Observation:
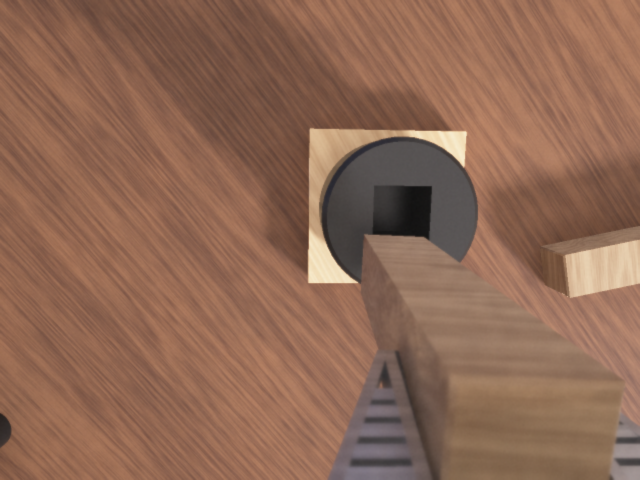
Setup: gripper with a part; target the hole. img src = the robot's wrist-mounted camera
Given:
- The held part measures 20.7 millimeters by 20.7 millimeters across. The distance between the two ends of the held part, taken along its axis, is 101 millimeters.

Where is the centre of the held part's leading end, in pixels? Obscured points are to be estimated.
[391, 264]

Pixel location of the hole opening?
[401, 214]

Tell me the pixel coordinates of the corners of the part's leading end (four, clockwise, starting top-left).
[365, 236], [421, 238], [416, 292], [362, 290]

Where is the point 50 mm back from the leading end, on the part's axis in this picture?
[426, 314]

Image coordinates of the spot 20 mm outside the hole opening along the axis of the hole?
[415, 222]

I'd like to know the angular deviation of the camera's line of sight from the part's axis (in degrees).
16.4°

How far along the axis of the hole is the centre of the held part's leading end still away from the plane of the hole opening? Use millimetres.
Hard to tell when looking along the axis: probably 6 to 24 mm. A look from the side would settle it.

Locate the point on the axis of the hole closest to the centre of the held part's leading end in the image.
[411, 220]

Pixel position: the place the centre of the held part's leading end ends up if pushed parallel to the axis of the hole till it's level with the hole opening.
[383, 255]

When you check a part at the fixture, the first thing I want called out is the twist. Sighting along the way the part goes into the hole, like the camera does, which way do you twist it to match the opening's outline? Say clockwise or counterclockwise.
counterclockwise

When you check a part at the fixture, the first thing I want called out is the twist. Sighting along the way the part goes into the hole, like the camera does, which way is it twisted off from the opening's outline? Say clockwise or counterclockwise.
clockwise

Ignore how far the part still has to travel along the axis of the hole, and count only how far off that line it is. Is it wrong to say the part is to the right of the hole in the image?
Yes

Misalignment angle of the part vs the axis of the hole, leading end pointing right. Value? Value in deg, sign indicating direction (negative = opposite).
2.1

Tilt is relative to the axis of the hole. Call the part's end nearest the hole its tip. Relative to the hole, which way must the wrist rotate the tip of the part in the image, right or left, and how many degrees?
Left, 2.1 degrees

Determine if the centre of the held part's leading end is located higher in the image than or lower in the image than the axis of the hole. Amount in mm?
Lower, 15.6 mm

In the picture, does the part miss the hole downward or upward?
It misses downward in the picture.
